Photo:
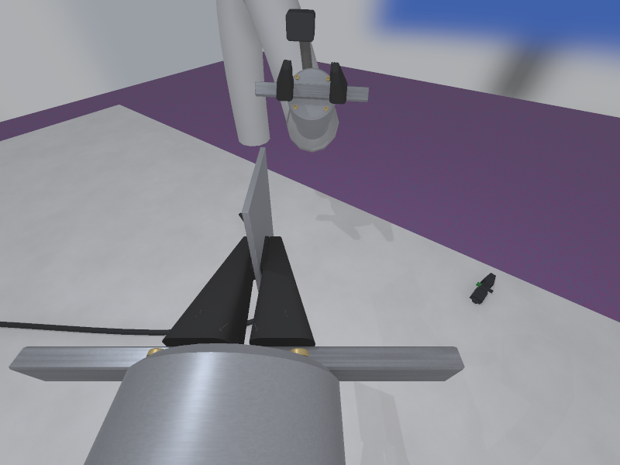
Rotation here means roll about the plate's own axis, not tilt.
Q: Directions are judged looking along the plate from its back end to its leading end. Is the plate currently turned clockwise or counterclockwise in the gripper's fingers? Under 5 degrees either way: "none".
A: none
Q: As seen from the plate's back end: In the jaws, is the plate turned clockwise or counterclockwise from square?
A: clockwise
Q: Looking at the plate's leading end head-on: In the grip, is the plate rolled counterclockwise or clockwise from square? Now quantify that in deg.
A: 2 degrees counterclockwise
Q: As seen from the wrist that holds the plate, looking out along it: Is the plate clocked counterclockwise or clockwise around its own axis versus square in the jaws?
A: clockwise
